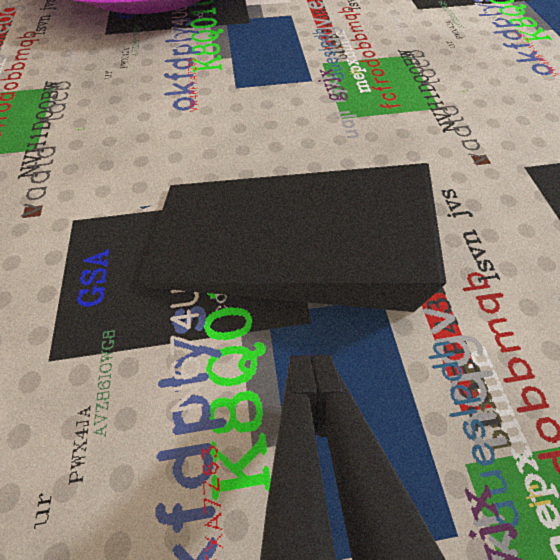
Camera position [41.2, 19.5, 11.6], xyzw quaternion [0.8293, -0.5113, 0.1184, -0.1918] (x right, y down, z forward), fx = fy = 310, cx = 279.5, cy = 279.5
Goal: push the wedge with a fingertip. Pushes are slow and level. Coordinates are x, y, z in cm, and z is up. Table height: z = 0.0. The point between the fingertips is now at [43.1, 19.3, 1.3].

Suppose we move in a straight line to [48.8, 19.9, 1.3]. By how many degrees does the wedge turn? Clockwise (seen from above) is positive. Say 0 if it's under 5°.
-23
